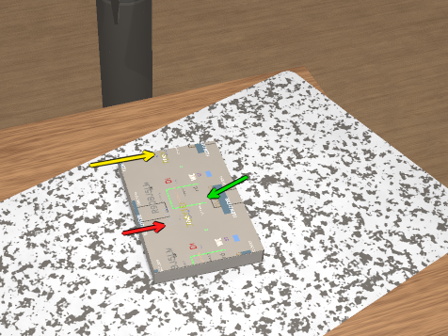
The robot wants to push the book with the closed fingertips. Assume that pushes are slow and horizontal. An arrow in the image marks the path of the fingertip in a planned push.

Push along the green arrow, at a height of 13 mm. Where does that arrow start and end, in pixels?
From (246, 177) to (209, 196)

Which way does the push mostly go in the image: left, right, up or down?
left

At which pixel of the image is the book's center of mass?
(186, 207)

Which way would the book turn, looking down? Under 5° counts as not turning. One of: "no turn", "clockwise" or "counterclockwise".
no turn
